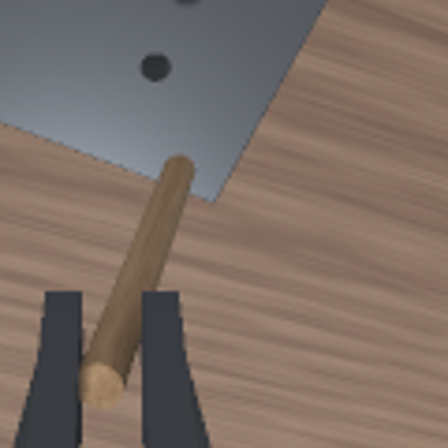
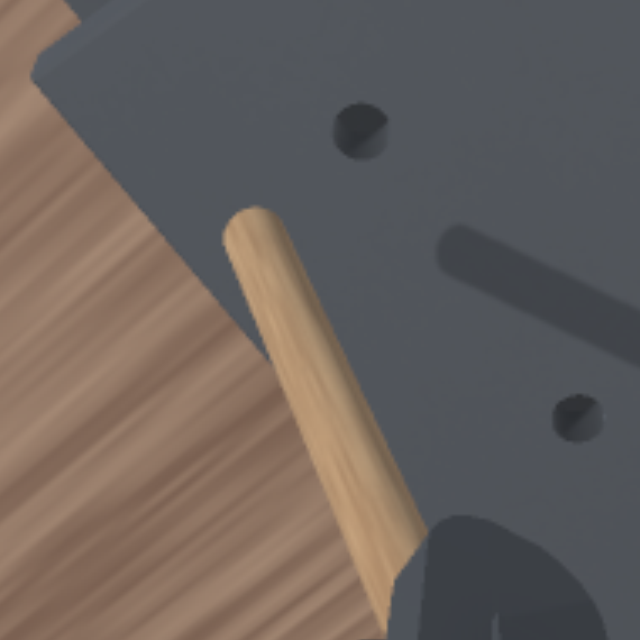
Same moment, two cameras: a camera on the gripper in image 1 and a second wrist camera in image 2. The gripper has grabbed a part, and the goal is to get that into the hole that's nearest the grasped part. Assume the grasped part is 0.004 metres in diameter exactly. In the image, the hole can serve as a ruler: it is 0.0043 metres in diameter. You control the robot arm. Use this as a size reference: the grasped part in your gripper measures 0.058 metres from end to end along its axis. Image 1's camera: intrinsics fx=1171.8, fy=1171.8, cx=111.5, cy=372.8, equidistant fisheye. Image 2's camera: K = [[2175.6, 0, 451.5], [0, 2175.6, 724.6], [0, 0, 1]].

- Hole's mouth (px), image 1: (155, 67)
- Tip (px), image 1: (179, 170)
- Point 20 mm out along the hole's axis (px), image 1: (161, 132)
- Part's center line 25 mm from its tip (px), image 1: (153, 240)
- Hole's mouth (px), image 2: (361, 131)
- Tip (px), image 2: (254, 237)
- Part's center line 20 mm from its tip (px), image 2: (315, 375)
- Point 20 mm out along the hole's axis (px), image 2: (351, 258)
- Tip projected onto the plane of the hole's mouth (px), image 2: (273, 118)
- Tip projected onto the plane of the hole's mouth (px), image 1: (172, 105)
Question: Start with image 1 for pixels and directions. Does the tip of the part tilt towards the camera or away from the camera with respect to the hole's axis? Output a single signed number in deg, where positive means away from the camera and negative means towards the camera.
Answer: 12
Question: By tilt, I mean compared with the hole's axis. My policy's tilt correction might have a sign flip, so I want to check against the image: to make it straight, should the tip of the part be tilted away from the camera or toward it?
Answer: The tip should be tilted toward the camera.
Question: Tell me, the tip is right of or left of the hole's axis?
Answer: Right
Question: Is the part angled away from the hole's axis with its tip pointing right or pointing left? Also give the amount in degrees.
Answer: 8° right
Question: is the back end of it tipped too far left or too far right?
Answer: left
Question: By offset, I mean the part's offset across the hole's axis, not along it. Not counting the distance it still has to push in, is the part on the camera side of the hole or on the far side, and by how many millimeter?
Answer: On the far side, 6.0 mm.
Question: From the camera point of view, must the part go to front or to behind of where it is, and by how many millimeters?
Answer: To front, 6.0 mm
